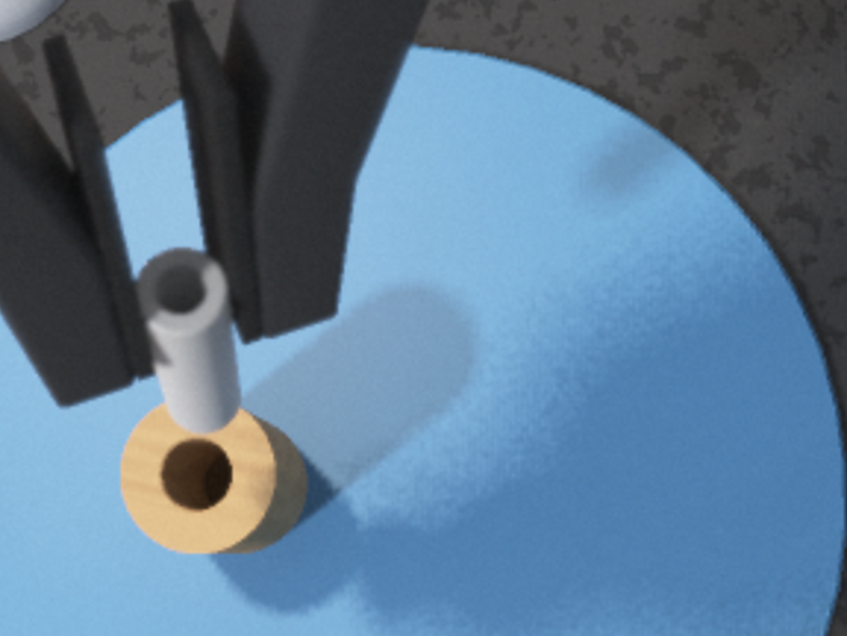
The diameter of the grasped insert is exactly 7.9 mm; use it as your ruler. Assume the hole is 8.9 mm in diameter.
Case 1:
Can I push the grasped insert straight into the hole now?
No. Swing the grasped insert's back end 8° left and 11° toward the bottom of the picture, pivoting on its tip. Shift the grasped insert 6.1 mm left and 6.8 mm toward the bottom of the picture. Then push it straight in.
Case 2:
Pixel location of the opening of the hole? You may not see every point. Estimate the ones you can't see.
x=196, y=474
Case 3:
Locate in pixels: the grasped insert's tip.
x=203, y=397
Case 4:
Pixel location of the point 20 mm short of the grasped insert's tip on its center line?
x=190, y=334
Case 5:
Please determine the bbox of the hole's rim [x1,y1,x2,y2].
[161, 438, 232, 510]
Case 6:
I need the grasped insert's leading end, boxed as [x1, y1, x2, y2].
[166, 361, 241, 433]
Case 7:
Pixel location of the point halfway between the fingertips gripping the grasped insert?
x=181, y=314
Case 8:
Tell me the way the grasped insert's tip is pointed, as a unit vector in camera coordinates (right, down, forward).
[-0.05, 0.32, 0.95]
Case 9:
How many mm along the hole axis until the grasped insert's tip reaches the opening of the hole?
Unclear when looking along the axis: about 17 to 36 mm. A look from the side would help.
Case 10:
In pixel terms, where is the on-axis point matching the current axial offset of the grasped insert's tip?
x=146, y=461
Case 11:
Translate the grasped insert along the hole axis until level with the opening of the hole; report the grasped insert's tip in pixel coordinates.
x=246, y=418
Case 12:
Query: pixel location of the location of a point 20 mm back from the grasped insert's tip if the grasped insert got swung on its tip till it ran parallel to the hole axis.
x=158, y=374
